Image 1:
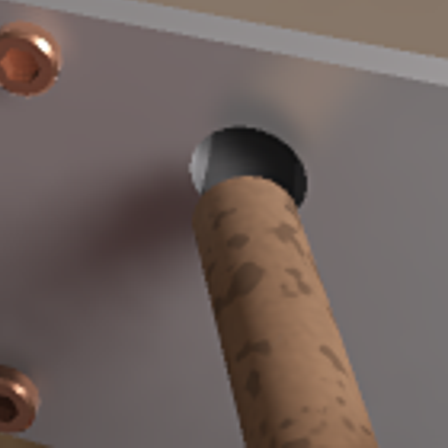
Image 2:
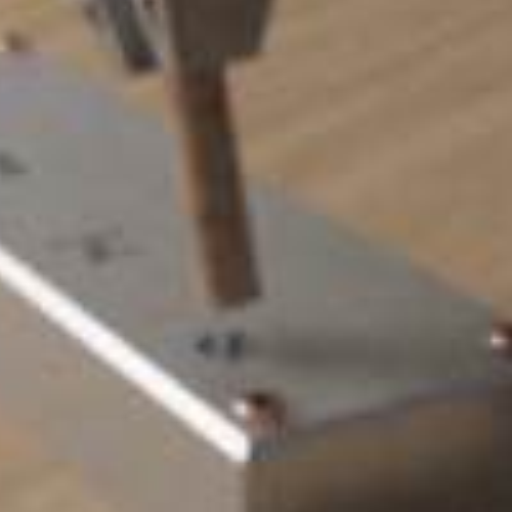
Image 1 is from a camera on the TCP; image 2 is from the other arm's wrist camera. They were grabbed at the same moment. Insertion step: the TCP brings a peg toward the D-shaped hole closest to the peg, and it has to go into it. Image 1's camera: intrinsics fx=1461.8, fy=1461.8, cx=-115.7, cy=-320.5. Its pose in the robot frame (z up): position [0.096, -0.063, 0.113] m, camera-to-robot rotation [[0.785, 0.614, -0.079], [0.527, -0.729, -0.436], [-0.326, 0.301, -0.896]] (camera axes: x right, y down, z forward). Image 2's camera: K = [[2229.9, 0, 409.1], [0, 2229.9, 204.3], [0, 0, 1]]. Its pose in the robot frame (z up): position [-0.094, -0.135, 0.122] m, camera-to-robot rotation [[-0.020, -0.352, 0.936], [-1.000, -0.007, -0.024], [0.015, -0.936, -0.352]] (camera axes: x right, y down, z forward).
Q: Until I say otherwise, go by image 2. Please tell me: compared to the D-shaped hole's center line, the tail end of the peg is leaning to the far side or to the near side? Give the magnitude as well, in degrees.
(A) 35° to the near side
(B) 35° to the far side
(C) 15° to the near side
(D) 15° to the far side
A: D
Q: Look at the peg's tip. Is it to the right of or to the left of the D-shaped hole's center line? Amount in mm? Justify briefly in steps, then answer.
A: Tip at (232, 303), D-shaped hole at (234, 344)
Gap along the axis ≈ 4.8 mm
Pushed straight in, it lands at (233, 343)
Its miss has a component of 0.9 px left
Scale that way ≈ 9.14 px/mm
Offset = 0.9 / 9.14 = 0.1 mm
Answer: 0.1 mm left
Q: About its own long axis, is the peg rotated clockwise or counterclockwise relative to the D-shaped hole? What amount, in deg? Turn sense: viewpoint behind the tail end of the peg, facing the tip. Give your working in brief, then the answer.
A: Across its tip, its midline runs from (210, 309) to (254, 298)
Matched to the D-shaped hole, that would run from (209, 309) to (255, 298)
So it's rolled about 1° counterclockwise
Answer: 1° counterclockwise
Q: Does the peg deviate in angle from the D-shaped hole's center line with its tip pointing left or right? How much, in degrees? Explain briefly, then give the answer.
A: Tip at (232, 303)
20 mm back along its center line: (202, 122)
If it were straight, that would be at (230, 129)
The difference has a component of 27.4 px left
At about 9.38 px/mm, that's 27.4 / 9.38 = 2.9 mm
Its tail end leans asin(2.9 / 20) = 8° that way, so its tip points right
Answer: 8° right
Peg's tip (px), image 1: (244, 218)
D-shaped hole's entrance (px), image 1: (248, 176)
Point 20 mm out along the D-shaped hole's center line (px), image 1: (214, 377)
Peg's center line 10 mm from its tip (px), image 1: (275, 324)
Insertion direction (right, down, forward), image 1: [0.33, -0.30, 0.90]
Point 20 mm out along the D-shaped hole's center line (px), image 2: (231, 172)
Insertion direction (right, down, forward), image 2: [-0.01, 0.94, 0.35]
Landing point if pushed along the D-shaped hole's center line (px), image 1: (251, 177)
